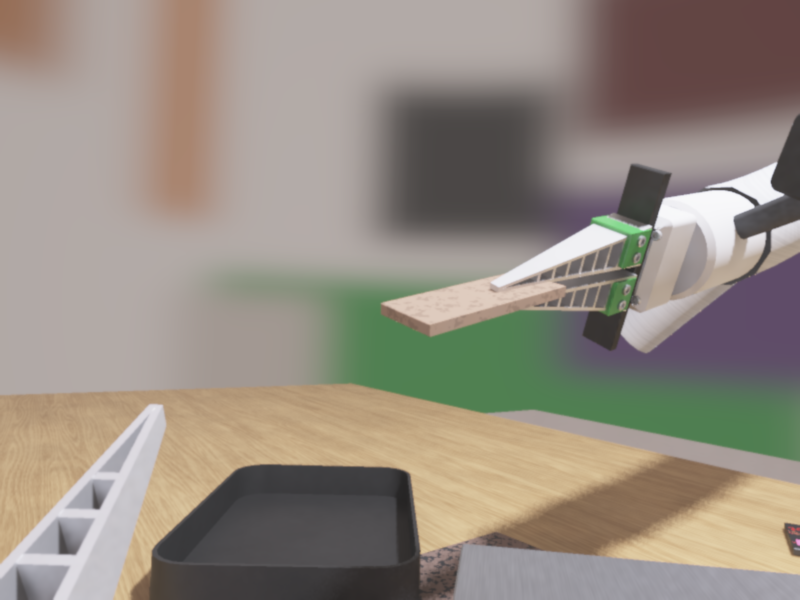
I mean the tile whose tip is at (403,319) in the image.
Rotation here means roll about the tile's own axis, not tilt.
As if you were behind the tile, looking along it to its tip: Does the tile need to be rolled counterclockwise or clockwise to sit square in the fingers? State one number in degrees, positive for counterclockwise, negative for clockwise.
9
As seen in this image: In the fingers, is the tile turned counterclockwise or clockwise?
counterclockwise
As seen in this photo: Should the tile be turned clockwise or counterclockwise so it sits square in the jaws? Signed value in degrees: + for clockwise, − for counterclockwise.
9
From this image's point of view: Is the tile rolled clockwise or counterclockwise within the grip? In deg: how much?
counterclockwise, 9°
